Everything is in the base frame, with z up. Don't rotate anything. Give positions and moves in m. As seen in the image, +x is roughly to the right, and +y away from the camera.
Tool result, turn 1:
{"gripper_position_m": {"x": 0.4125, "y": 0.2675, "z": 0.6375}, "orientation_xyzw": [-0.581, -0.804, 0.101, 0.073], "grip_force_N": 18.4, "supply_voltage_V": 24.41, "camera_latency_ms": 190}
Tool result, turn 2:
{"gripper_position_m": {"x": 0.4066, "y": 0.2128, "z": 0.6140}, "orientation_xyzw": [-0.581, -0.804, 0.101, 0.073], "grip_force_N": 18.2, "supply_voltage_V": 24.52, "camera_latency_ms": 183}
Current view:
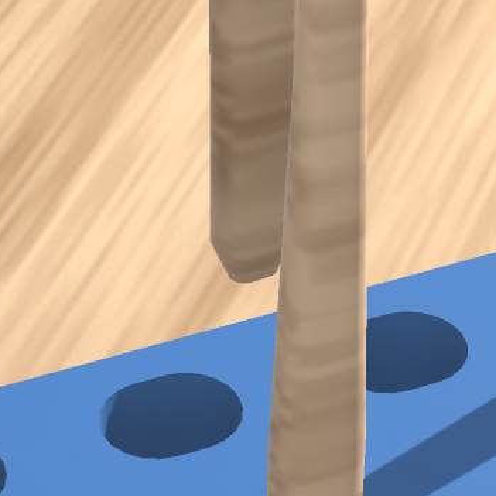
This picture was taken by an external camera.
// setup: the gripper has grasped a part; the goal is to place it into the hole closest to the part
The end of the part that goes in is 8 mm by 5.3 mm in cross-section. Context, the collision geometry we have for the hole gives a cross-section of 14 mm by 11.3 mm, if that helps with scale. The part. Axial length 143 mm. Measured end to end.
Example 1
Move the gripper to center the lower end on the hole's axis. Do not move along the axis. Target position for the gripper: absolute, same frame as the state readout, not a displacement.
{"x": 0.3989, "y": 0.2128, "z": 0.6140}
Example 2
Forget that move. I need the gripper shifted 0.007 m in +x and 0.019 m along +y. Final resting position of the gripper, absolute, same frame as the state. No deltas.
{"x": 0.4136, "y": 0.2318, "z": 0.6140}
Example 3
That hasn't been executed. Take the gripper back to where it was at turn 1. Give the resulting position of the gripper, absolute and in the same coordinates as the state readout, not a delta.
{"x": 0.4125, "y": 0.2675, "z": 0.6375}
